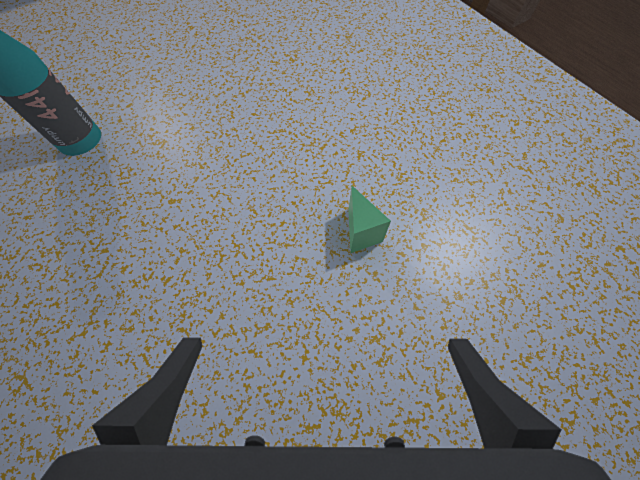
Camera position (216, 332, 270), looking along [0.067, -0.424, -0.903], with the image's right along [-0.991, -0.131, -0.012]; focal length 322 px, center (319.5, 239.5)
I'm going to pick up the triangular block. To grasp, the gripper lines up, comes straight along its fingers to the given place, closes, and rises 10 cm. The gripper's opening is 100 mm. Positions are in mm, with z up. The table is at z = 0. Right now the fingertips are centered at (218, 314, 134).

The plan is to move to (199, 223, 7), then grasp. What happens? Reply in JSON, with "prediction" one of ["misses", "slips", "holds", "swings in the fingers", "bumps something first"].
{"prediction": "misses"}

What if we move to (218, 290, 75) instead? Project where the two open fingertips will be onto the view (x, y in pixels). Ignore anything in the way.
(246, 314) and (412, 314)

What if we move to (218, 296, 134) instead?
(213, 297) and (446, 298)
